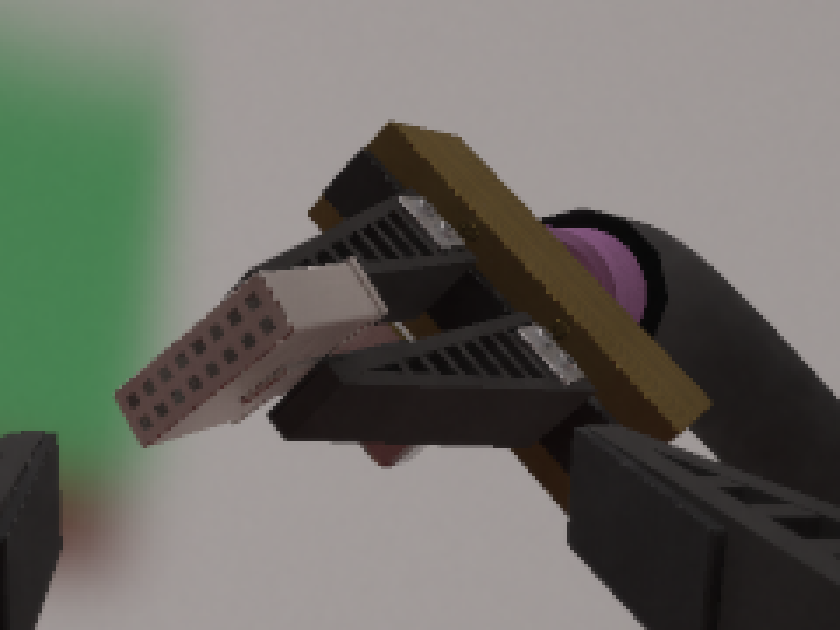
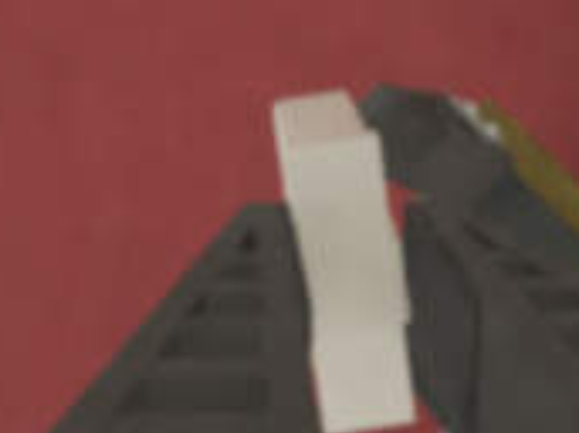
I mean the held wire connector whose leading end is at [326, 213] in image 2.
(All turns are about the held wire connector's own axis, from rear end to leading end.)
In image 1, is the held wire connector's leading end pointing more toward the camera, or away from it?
Toward
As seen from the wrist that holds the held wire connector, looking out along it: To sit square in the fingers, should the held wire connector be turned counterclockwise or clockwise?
Clockwise
